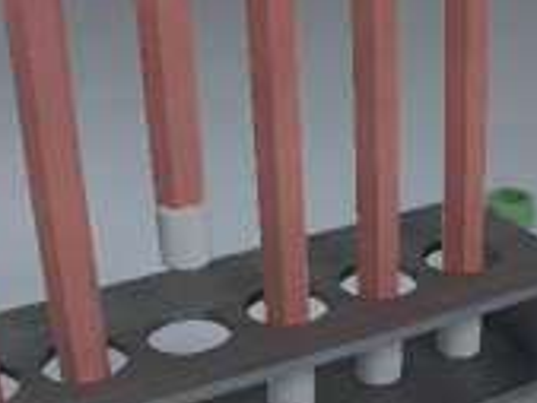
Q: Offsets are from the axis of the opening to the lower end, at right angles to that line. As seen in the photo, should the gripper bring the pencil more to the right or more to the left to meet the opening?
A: It should bring it more to the left.
